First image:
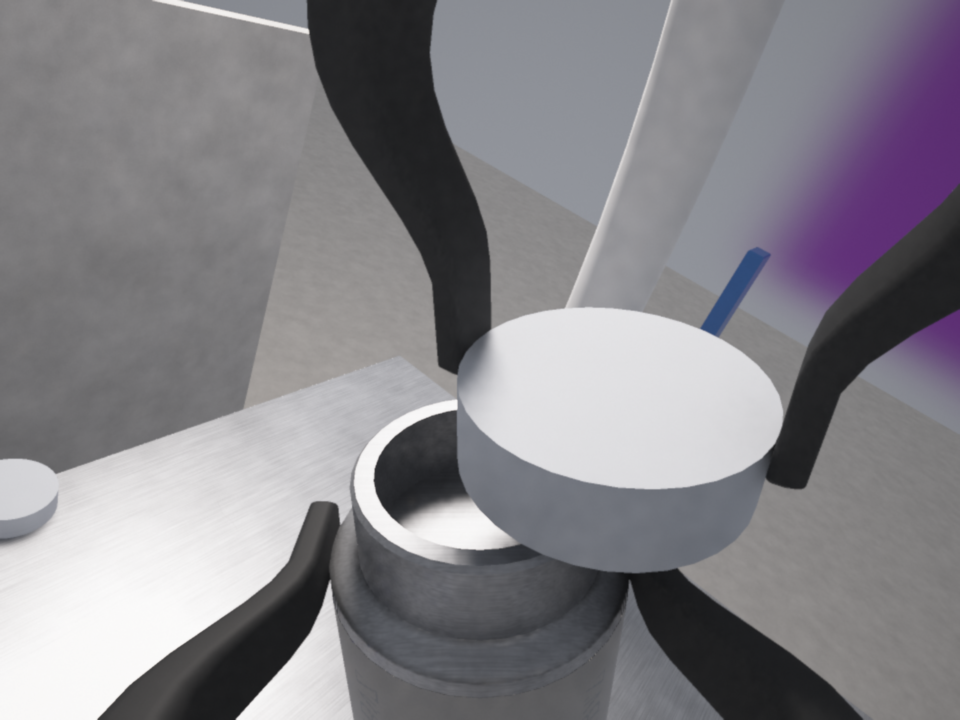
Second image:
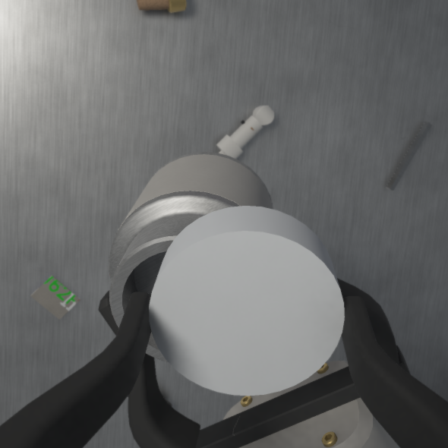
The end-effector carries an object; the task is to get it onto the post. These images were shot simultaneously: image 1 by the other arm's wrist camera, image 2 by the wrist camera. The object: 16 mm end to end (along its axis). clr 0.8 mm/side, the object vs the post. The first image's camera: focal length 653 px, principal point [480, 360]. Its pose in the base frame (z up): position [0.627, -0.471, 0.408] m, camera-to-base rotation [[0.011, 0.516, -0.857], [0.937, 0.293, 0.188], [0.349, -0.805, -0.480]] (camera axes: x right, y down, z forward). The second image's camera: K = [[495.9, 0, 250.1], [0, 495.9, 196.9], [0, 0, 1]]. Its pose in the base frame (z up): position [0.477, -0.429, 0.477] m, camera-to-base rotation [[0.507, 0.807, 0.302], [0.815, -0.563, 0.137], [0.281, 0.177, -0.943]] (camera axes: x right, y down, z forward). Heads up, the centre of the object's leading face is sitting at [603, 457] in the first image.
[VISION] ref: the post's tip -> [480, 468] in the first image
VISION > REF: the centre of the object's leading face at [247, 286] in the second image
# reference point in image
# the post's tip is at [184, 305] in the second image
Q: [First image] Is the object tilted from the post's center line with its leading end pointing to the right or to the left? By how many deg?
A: left, 1 degree
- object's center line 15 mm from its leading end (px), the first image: [613, 384]
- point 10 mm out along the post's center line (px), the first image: [480, 422]
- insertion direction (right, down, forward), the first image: [0.00, 0.86, 0.52]
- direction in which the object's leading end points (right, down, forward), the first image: [-0.01, 0.85, 0.53]
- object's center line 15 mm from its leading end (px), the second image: [246, 317]
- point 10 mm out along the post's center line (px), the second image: [178, 325]
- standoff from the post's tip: 3.8 mm
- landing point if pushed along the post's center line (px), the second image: [247, 279]
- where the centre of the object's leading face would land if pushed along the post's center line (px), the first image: [601, 474]
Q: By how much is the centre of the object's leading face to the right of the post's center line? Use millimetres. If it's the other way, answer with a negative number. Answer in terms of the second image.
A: 17.2
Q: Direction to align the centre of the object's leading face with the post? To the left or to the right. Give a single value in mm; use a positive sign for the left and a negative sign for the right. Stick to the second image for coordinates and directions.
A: 17.2
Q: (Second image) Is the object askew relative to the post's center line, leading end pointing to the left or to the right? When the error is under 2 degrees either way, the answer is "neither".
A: neither
